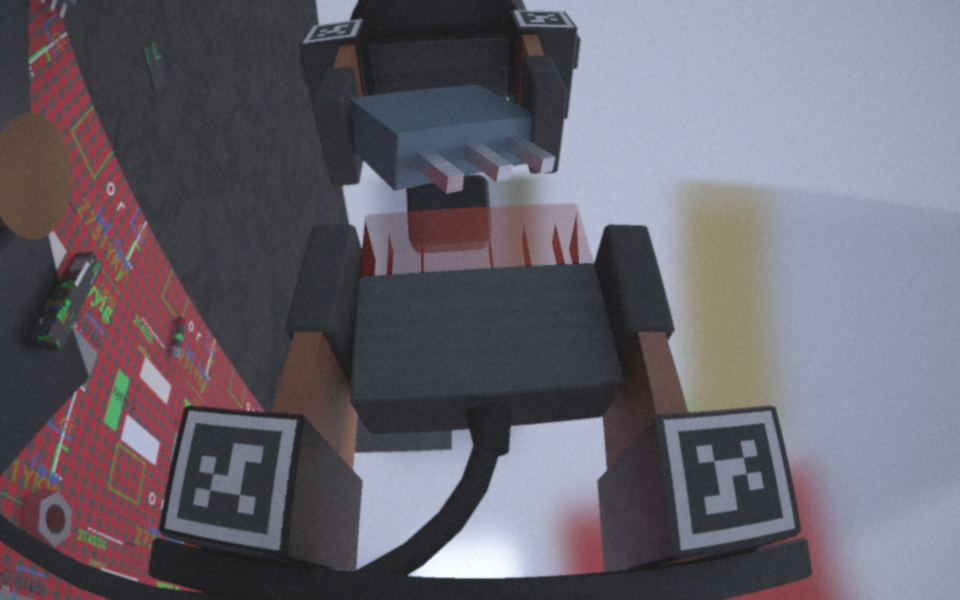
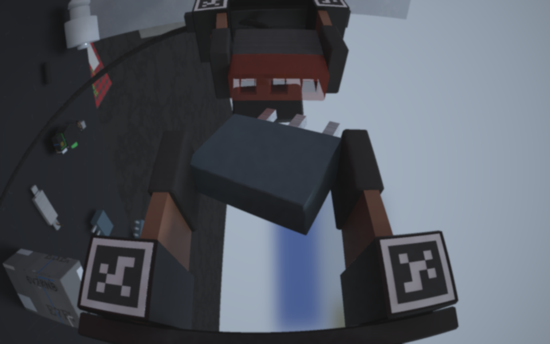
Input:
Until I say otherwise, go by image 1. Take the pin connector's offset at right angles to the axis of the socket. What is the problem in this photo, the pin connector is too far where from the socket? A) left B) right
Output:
B
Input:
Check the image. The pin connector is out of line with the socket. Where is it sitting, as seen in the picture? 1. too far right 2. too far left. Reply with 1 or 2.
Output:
1
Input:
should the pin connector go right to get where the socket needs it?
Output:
no
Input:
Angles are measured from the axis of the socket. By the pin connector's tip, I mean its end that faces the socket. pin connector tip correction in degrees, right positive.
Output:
-31
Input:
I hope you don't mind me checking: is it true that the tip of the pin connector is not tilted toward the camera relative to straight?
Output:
No
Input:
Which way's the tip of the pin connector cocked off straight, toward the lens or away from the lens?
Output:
Toward
